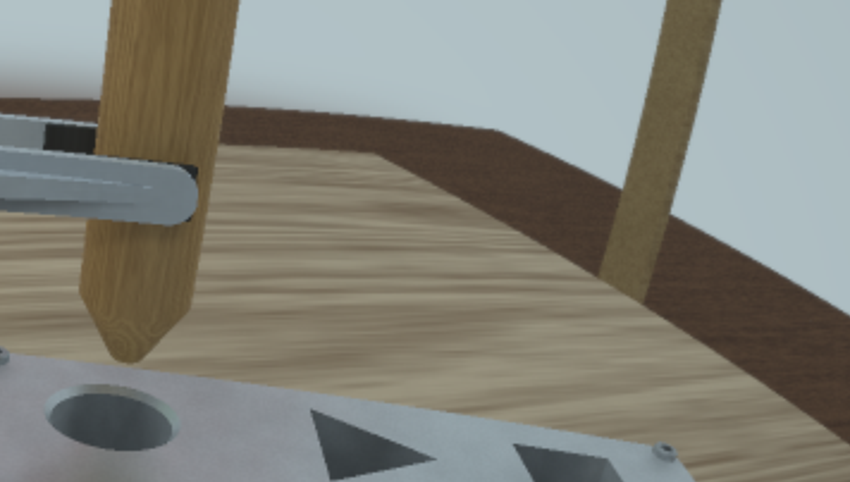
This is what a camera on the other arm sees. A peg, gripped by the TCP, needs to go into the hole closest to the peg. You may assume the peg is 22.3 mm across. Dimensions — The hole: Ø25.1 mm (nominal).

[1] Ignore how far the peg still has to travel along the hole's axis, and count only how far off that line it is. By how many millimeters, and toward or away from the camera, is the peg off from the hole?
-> 5.1 mm away from the camera.

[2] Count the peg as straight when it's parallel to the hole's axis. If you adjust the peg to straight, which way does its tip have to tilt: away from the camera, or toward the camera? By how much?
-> Toward the camera, 3 degrees

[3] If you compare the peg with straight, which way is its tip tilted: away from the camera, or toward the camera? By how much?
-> Away from the camera, 3 degrees

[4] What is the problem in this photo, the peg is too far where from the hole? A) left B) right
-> B
